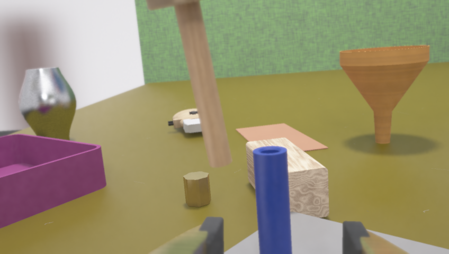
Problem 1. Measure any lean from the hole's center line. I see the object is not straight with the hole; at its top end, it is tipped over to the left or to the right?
It is tipped to the left.
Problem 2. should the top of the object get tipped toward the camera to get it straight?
no
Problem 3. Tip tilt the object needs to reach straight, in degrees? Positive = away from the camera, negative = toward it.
-6°
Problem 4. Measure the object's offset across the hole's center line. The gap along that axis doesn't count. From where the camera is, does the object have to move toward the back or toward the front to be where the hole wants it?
back
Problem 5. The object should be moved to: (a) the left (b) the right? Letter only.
b
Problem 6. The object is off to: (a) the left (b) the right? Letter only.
a
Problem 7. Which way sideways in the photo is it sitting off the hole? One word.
left
